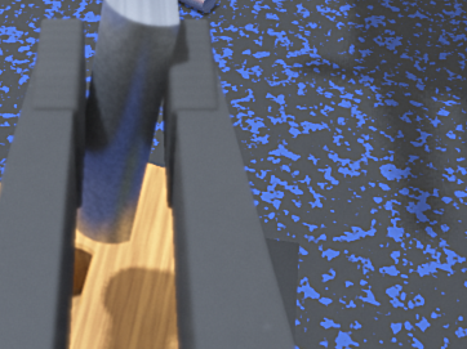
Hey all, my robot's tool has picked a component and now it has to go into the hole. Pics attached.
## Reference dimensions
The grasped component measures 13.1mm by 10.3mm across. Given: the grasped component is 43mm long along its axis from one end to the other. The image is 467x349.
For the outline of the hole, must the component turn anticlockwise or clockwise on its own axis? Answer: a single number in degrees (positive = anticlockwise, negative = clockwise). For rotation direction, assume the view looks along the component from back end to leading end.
-11
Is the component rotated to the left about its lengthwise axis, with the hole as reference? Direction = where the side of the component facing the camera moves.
No
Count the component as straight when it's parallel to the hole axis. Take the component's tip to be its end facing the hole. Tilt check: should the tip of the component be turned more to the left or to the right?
right
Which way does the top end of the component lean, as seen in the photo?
Right
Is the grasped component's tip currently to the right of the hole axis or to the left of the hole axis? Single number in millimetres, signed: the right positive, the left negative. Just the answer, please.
8.0
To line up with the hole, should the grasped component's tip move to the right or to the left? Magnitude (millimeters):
8.0 mm left
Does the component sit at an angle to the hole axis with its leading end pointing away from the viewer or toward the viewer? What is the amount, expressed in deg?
4 deg toward
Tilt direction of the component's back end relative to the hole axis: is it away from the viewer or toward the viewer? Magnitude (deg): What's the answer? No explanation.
4 deg away
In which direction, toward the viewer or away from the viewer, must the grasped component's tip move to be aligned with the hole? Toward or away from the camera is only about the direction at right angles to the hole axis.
Away
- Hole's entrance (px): [64, 273]
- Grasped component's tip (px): [107, 214]
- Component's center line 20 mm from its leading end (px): [125, 124]
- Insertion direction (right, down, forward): [-0.01, 0.77, 0.63]
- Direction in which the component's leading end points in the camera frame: [-0.16, 0.81, 0.57]
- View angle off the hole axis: 36 deg
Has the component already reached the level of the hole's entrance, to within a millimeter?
No
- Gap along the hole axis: 19.5 mm
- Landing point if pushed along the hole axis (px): [108, 283]
